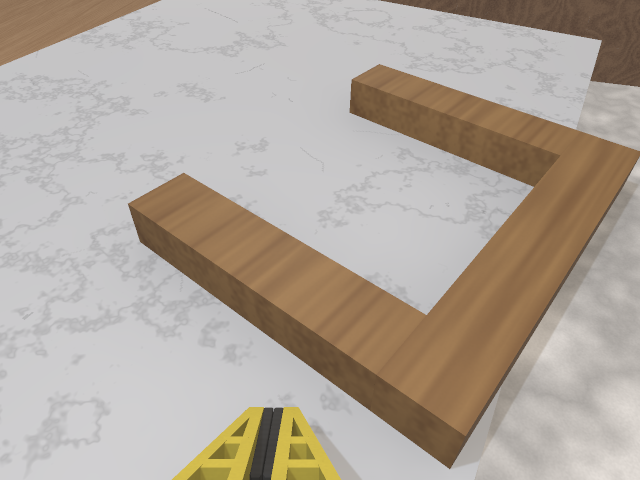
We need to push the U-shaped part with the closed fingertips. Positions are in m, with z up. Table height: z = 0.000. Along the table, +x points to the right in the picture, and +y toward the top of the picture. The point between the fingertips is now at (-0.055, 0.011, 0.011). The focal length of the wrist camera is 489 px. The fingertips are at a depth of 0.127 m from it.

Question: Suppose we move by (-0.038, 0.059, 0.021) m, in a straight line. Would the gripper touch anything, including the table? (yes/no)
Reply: no

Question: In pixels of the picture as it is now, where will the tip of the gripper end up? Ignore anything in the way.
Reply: (165, 211)

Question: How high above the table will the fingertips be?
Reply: 0.031 m
